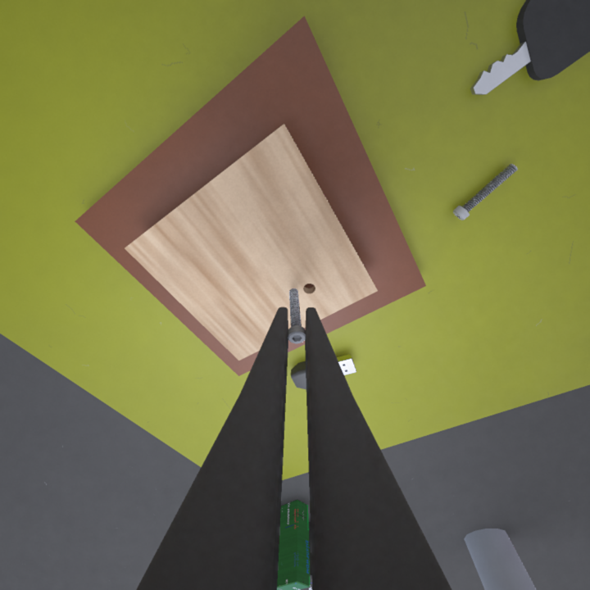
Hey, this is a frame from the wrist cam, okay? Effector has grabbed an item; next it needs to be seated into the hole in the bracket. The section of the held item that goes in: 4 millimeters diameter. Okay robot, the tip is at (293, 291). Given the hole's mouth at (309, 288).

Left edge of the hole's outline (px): (303, 288)
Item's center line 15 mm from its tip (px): (295, 316)
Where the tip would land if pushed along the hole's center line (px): (293, 288)
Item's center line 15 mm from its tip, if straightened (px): (293, 311)
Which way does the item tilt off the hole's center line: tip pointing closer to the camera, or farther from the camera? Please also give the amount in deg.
8° closer
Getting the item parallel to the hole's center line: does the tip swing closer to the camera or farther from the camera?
Farther
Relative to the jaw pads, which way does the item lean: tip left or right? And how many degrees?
3° left
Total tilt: 9°
